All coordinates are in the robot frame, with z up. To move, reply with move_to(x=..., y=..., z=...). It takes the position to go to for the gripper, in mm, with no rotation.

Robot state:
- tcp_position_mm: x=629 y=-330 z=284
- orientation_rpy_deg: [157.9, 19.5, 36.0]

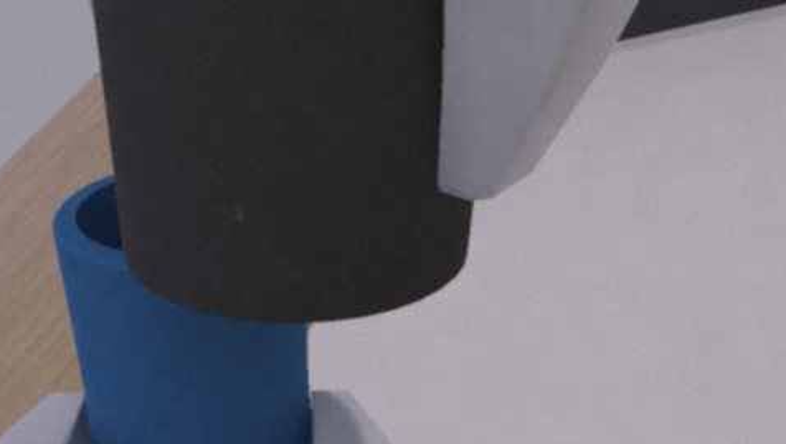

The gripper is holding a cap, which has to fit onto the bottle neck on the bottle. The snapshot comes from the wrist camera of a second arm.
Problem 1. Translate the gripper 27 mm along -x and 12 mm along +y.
move_to(x=602, y=-318, z=284)
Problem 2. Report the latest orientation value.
[157.9, 19.5, 36.0]
